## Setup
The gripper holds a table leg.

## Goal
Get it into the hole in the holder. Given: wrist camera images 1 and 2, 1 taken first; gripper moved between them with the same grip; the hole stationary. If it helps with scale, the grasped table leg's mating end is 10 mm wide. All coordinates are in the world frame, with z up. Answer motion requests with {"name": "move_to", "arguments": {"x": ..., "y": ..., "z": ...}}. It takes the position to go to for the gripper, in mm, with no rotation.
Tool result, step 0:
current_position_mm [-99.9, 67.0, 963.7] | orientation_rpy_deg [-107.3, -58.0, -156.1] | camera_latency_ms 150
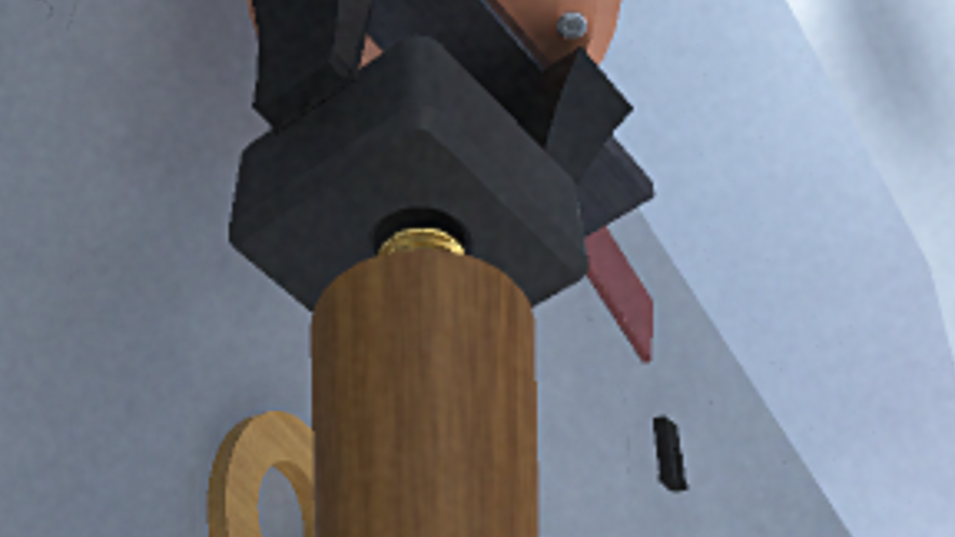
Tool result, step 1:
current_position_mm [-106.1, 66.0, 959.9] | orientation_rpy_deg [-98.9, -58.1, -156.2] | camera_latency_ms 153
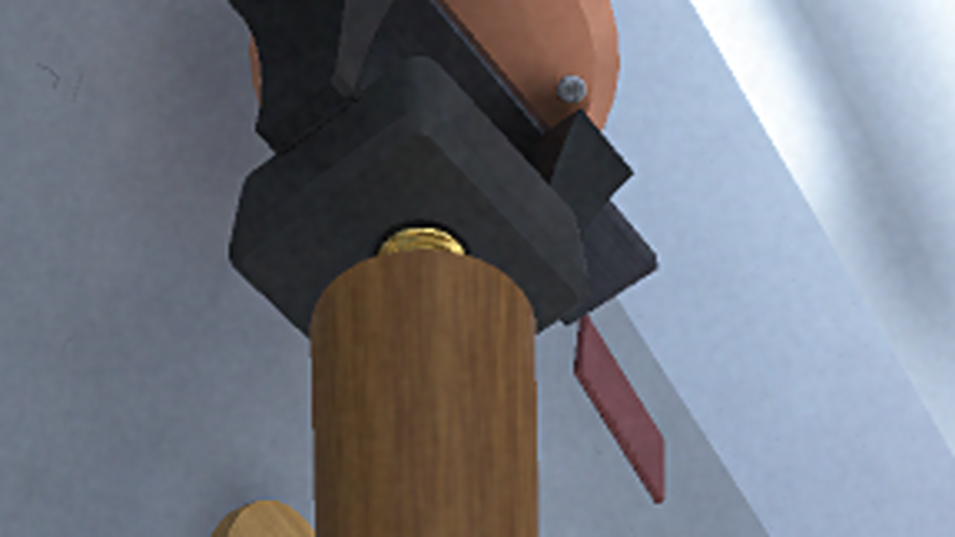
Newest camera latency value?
153 ms
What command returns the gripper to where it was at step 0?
{"name": "move_to", "arguments": {"x": -99.9, "y": 67.0, "z": 963.7}}
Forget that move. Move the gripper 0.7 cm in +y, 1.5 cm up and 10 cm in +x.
{"name": "move_to", "arguments": {"x": -6.1, "y": 73.0, "z": 974.9}}
